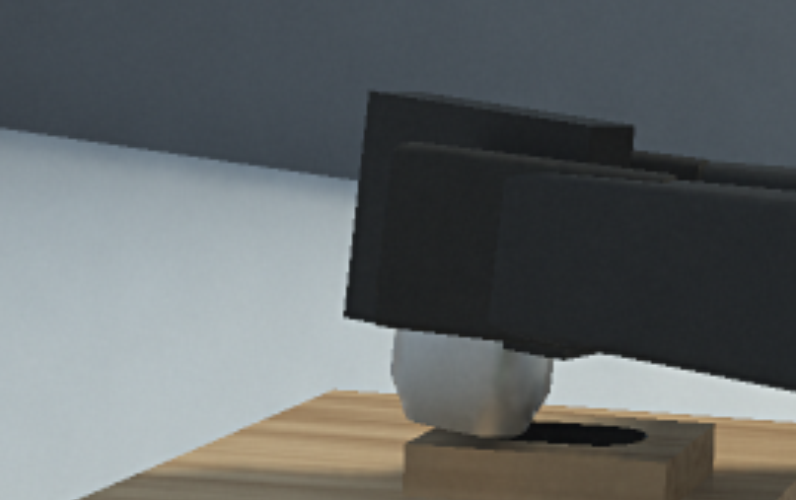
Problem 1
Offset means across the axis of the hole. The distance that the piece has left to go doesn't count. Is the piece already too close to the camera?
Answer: Yes
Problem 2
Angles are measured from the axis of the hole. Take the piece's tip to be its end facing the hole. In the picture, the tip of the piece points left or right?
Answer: left
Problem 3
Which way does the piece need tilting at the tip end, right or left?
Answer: Right
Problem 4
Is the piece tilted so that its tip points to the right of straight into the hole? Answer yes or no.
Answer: no
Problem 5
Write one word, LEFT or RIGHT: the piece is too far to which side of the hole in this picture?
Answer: LEFT
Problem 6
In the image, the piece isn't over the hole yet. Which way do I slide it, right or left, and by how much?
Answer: Right, 12.1 mm
